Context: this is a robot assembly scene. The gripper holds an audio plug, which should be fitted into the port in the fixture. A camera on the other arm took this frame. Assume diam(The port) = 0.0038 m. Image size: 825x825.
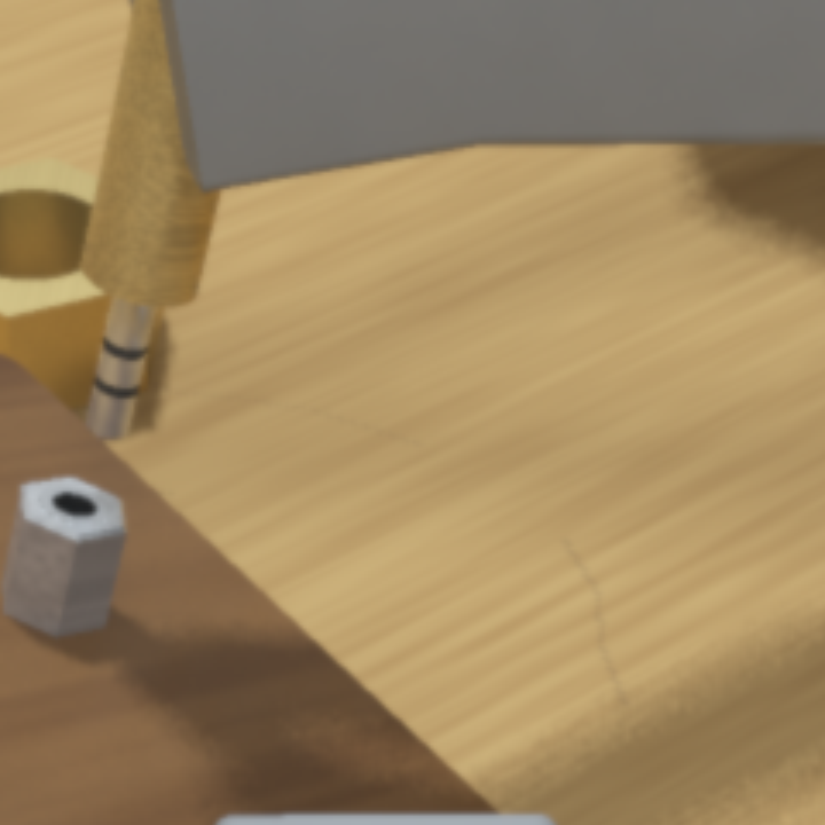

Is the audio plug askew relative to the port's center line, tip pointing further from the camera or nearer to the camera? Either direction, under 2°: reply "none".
none

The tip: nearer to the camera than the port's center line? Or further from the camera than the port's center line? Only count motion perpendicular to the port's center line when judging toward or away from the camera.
Further

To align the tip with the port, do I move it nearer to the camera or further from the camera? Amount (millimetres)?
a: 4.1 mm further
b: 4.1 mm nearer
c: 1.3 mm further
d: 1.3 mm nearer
b

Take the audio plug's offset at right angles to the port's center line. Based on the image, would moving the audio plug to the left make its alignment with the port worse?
No

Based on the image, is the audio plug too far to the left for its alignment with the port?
No
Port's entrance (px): (74, 505)
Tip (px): (106, 432)
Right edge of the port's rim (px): (97, 510)
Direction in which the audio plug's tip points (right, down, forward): [-0.28, 0.76, 0.58]
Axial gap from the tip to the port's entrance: 5.0 mm
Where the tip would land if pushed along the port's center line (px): (94, 484)
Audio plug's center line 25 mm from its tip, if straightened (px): (168, 148)
